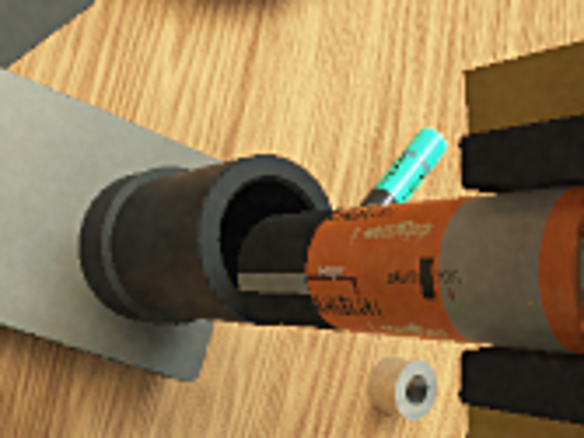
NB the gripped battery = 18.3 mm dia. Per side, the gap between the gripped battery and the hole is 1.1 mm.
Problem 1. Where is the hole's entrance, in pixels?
(273, 239)
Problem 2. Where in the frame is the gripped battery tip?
(281, 269)
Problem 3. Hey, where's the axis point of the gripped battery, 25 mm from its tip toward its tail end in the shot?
(380, 269)
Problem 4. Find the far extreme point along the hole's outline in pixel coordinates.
(320, 238)
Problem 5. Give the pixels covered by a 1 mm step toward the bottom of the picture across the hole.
5.9
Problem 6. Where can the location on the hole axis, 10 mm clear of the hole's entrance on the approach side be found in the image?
(307, 237)
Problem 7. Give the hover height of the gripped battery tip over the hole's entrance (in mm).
2
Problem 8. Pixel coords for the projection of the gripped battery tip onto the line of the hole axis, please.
(281, 239)
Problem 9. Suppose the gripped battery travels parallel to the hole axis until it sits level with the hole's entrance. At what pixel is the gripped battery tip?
(273, 269)
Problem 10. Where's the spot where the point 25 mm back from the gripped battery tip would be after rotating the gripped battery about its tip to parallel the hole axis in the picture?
(380, 269)
